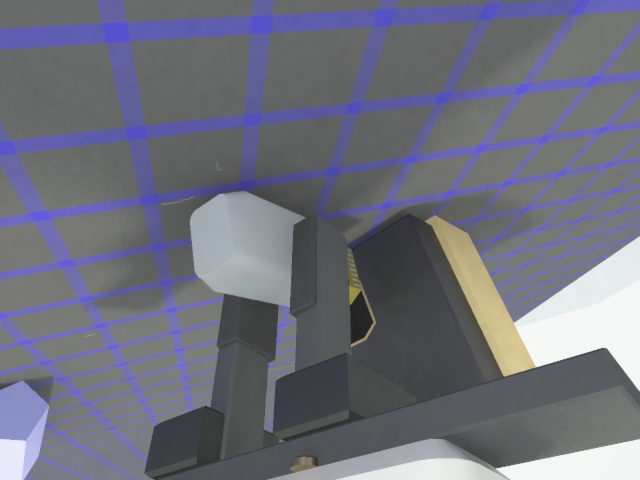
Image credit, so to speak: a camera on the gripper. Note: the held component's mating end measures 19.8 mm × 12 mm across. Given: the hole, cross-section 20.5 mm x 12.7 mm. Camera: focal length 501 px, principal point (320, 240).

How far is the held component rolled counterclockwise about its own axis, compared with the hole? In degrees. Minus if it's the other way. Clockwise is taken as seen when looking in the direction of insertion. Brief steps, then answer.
Across its leading end, its midline runs from (334, 248) to (348, 305)
Matched to the hole, that would run from (332, 249) to (350, 304)
So it's rolled about 5° clockwise
Final answer: -5
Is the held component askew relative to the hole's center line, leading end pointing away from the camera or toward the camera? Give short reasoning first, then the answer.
If it were straight, the held component would be seen about 35° from end-on
It's seen about 37° from end-on
Its back end leans 37 - 35 = 2° away from the camera, so its leading end points toward the camera
Final answer: Toward
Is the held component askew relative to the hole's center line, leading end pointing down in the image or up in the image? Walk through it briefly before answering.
Leading end at (341, 276)
50 mm back along its center line: (221, 237)
If it were straight, that would be at (223, 248)
The difference has a component of 10.5 px up in the image
At about 4.22 px/mm, that's 10.5 / 4.22 = 2.5 mm
Its back end leans asin(2.5 / 50) = 3° that way, so its leading end points down in the image
Final answer: Down
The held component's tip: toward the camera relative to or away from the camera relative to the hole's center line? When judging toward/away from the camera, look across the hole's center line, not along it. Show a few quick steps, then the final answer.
Leading end at (341, 276), hole at (351, 310)
Gap along the axis ≈ 14.2 mm
Pushed straight in, it lands at (364, 281)
Its miss has a component of 8.1 px toward the camera
Scale that way ≈ 2.52 px/mm
Offset = 8.1 / 2.52 = 3.2 mm
Final answer: Toward
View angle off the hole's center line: 33°
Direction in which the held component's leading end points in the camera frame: [0.60, 0.24, 0.76]
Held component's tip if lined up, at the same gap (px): (327, 307)
